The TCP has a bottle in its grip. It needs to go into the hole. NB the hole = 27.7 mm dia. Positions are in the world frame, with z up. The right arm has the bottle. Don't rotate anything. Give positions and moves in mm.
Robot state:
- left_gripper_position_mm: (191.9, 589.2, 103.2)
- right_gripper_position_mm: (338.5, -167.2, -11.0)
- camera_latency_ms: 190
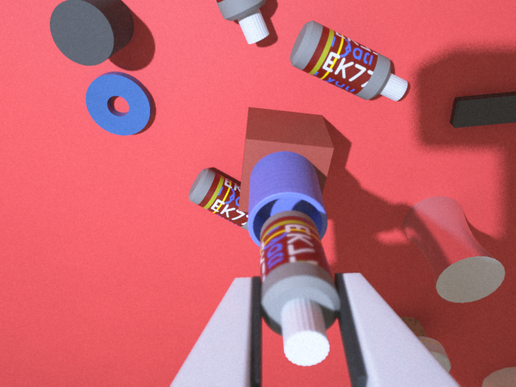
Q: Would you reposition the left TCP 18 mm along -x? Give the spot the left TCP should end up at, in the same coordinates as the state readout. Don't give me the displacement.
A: (173.9, 589.2, 103.2)
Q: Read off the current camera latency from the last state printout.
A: 190 ms
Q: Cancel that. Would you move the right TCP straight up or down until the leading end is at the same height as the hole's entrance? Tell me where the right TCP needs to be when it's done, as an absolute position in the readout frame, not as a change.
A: (338.5, -167.2, -20.6)
